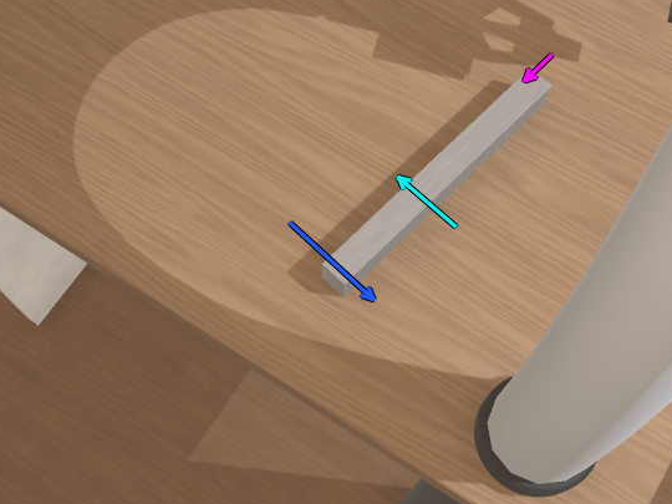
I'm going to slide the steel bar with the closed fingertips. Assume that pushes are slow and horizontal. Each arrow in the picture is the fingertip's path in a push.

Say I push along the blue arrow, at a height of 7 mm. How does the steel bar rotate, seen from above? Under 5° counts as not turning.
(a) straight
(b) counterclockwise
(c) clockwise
b
